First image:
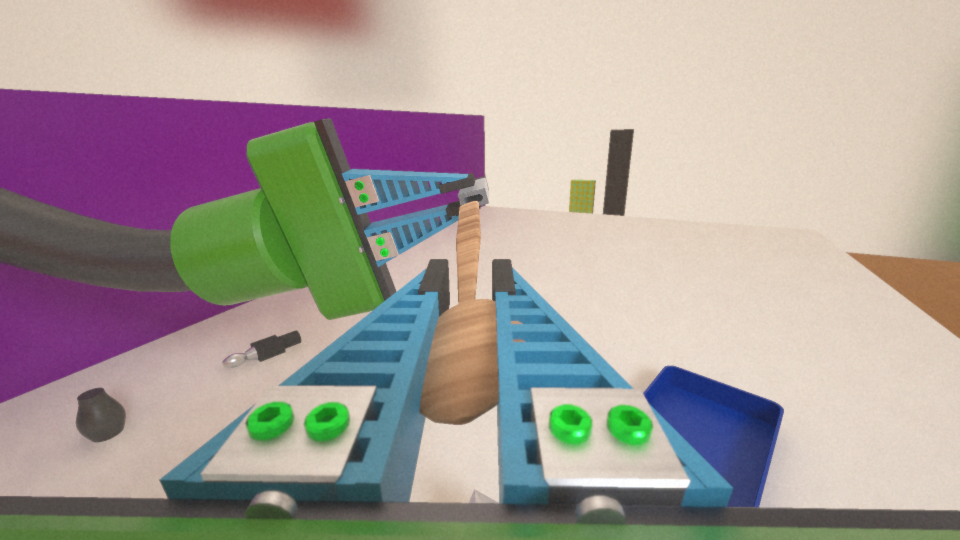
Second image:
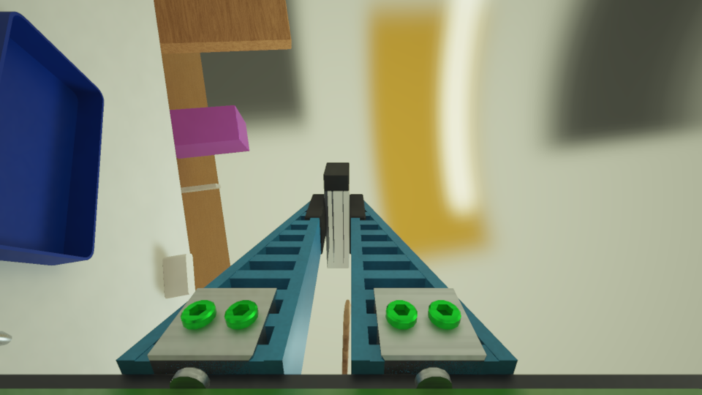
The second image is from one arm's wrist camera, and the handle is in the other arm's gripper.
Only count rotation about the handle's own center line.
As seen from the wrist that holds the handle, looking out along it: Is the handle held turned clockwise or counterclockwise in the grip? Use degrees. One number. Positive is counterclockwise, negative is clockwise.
18
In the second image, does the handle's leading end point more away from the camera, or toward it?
toward
